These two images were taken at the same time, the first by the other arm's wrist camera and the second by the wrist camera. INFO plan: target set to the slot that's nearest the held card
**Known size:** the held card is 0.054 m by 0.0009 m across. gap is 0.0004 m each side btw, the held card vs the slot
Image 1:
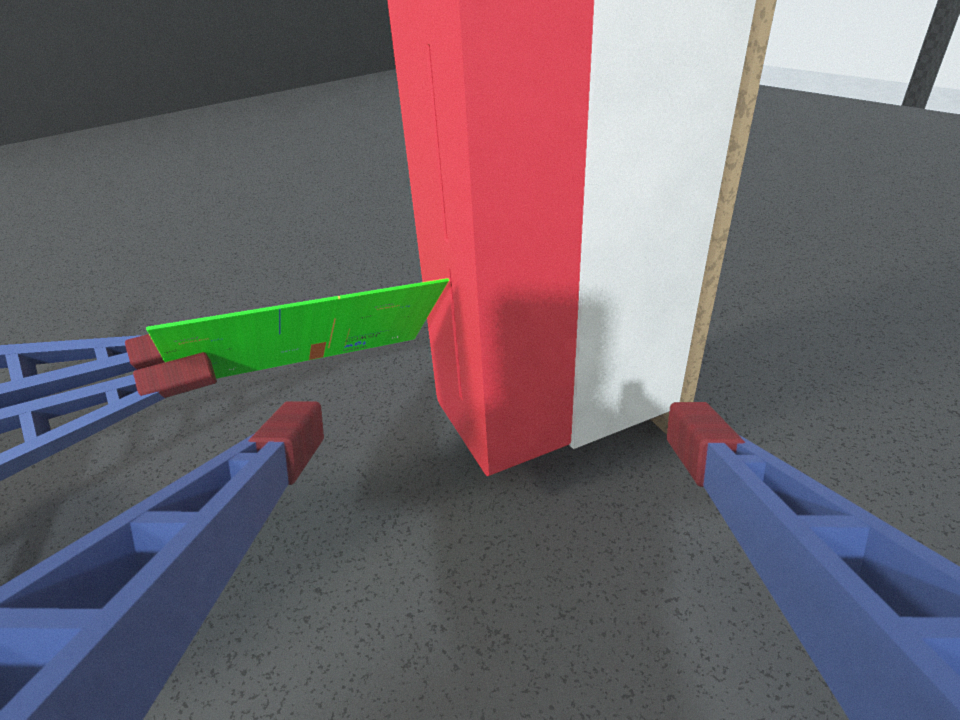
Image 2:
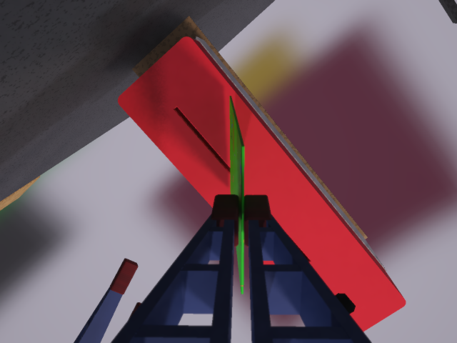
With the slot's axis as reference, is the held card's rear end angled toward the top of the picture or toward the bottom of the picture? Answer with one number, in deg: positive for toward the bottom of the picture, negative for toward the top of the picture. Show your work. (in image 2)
Tip at [230, 145]
50 mm back along its center line: [236, 182]
If it were straight, that would be at [227, 173]
The difference has a component of 9.1 px toward the bottom of the picture
At about 2.32 px/mm, that's 9.1 / 2.32 = 3.9 mm
Its rear end leans asin(3.9 / 50) = 4° that way, so its tip points toward the top of the picture
=> 4
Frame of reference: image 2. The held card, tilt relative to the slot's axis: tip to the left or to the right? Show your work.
Tip at [230, 145]
50 mm back along its center line: [236, 182]
If it were straight, that would be at [227, 173]
The difference has a component of 8.7 px to the right
At about 2.43 px/mm, that's 8.7 / 2.43 = 3.6 mm
Its rear end leans asin(3.6 / 50) = 4° that way, so its tip points to the left
=> Left
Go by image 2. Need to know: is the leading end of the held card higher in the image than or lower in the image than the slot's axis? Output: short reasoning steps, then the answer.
Tip at [230, 145], slot at [208, 146]
Gap along the axis ≈ 4.9 mm
Pushed straight in, it lands at [231, 143]
Its miss has a component of 2.5 px toward the top of the picture
Scale that way ≈ 1.77 px/mm
Offset = 2.5 / 1.77 = 1.4 mm
=> Higher
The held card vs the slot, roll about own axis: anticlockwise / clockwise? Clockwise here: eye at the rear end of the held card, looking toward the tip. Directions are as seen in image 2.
Clockwise
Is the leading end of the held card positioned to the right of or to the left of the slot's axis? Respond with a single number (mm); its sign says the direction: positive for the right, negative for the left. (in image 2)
12.3
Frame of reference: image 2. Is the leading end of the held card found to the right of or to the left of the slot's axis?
Right
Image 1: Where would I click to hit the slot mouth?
[455, 338]
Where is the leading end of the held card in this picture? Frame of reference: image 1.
[430, 312]
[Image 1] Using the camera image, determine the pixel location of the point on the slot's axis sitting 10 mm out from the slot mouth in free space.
[429, 346]
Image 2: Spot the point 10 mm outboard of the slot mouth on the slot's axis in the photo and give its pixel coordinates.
[207, 150]
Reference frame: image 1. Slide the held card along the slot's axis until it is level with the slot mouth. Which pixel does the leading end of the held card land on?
[442, 308]
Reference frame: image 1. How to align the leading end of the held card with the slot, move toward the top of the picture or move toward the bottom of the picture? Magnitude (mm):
Down, 11.4 mm
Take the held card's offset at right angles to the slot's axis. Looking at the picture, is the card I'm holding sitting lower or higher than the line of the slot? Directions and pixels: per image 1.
higher
